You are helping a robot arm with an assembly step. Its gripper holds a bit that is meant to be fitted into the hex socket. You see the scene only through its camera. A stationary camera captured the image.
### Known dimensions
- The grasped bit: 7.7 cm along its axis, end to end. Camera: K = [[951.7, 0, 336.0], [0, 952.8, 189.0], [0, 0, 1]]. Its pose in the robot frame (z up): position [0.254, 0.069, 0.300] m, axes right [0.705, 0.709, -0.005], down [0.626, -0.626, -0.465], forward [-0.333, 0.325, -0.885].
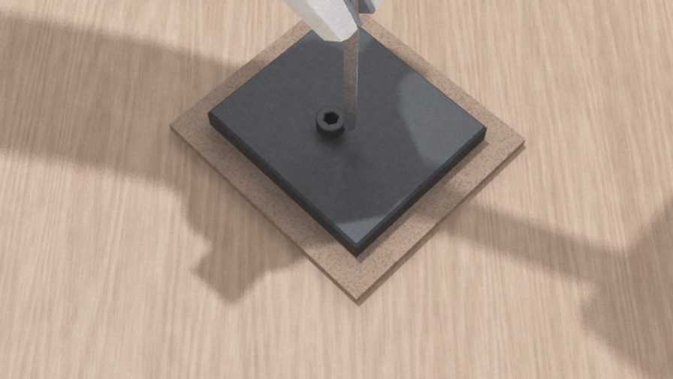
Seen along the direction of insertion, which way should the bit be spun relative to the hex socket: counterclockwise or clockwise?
It should be spun clockwise.
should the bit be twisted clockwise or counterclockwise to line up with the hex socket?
clockwise
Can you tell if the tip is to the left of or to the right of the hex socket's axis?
Right
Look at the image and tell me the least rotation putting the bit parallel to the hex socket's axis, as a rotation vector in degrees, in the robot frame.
[-1, -1, 0]
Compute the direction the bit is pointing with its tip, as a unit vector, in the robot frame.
[-0.01, 0.01, -1.00]
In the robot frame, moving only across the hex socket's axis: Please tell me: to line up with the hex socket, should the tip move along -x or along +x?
-x
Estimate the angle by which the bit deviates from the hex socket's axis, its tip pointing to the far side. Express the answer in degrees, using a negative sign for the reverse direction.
+1
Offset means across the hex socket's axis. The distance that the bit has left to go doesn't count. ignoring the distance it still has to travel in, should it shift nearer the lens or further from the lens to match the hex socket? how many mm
further from the lens, 4.3 mm
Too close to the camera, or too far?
Too close.
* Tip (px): [349, 125]
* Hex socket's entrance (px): [330, 117]
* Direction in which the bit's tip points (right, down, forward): [0.00, 0.45, 0.89]
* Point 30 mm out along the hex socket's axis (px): [329, 68]
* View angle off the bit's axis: 31 degrees
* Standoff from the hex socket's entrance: 1.6 mm
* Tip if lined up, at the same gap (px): [330, 115]
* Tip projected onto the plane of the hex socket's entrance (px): [349, 128]
